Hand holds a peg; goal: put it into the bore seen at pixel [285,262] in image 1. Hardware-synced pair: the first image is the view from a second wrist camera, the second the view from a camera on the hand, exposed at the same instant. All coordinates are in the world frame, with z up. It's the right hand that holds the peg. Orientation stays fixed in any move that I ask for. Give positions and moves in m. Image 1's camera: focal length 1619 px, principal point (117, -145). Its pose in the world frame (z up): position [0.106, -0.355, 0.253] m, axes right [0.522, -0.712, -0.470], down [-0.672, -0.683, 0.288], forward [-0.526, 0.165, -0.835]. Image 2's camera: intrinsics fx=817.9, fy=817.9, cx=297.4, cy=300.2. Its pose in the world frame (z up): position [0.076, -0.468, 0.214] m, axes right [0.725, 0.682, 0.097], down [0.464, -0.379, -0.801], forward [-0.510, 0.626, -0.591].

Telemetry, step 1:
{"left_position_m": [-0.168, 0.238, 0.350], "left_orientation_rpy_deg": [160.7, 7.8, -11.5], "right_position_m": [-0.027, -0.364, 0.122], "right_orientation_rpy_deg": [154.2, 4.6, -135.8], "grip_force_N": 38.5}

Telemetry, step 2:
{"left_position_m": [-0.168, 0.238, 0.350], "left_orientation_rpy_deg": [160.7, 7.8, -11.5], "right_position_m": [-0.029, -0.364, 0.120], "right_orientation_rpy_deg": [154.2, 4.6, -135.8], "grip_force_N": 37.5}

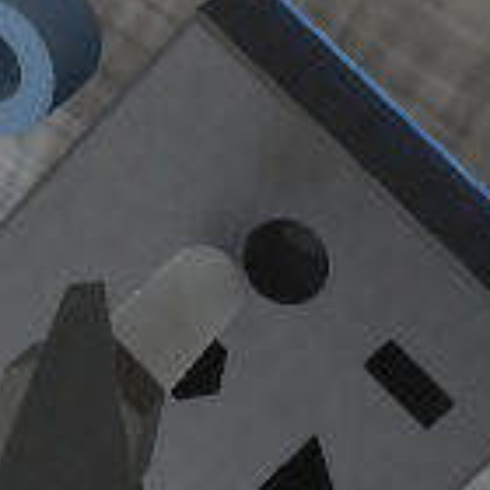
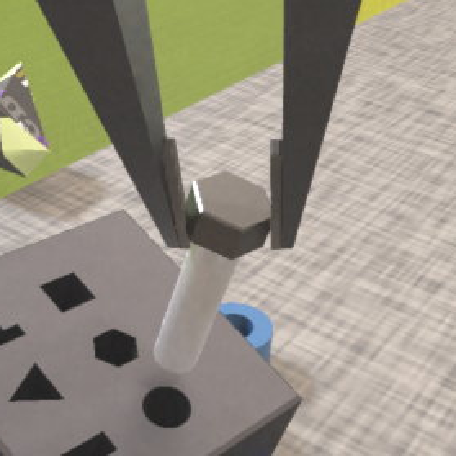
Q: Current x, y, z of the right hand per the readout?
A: [-0.029, -0.364, 0.120]

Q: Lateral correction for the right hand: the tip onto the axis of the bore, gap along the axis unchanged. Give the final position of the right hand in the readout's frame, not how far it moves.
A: [-0.022, -0.370, 0.118]

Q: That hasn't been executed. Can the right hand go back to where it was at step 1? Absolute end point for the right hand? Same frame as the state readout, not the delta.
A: [-0.027, -0.364, 0.122]
